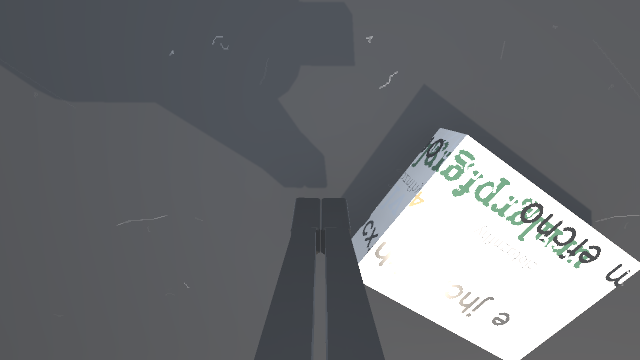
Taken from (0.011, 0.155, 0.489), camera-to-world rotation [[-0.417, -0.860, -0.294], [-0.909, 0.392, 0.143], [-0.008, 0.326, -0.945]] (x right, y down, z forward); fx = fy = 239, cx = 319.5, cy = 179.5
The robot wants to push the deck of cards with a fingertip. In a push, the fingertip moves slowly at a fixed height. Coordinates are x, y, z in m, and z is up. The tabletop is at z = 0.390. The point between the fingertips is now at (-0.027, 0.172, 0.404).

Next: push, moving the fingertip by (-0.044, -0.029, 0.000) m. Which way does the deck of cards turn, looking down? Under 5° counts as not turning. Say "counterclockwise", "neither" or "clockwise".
counterclockwise
